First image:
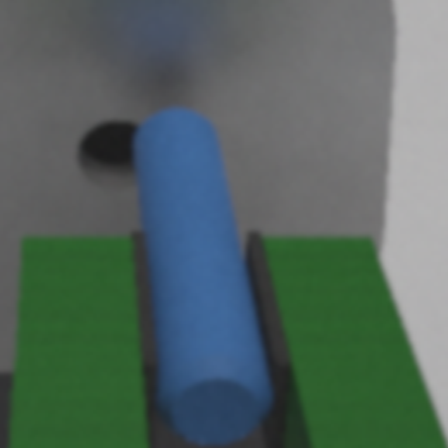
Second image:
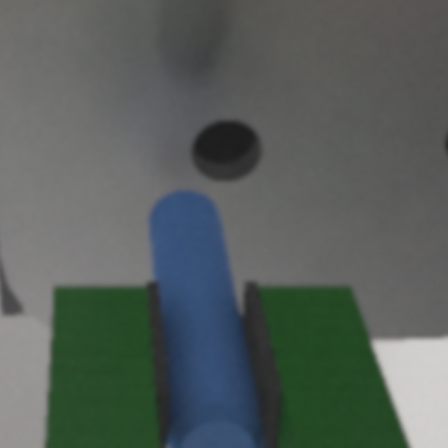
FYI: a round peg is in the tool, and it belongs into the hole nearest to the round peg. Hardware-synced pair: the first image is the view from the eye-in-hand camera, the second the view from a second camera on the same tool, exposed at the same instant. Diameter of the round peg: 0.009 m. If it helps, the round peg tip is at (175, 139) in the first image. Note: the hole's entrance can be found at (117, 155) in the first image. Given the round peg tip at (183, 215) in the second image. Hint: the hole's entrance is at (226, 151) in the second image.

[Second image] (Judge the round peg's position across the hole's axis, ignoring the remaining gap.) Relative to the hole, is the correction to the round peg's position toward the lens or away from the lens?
Toward the lens
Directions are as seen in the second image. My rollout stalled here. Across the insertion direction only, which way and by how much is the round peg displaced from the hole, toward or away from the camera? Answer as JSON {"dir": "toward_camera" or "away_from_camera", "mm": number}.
{"dir": "away_from_camera", "mm": 4.5}
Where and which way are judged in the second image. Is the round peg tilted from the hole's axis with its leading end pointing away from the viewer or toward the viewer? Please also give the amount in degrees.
0°
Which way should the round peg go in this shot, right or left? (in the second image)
It should go right.
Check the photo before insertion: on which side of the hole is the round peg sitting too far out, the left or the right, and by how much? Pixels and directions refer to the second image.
The left, 6.9 mm
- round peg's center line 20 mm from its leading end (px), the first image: (193, 259)
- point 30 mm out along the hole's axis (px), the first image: (129, 340)
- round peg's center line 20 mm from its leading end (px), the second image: (198, 318)
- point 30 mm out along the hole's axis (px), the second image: (261, 297)
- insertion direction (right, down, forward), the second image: [0.00, -0.39, 0.92]
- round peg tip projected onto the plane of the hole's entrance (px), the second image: (179, 190)
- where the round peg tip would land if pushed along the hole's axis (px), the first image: (170, 110)
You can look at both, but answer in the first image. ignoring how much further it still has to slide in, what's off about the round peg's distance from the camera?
it's too close
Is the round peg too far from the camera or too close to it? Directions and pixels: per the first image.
Too close to the camera, by 5.1 mm.
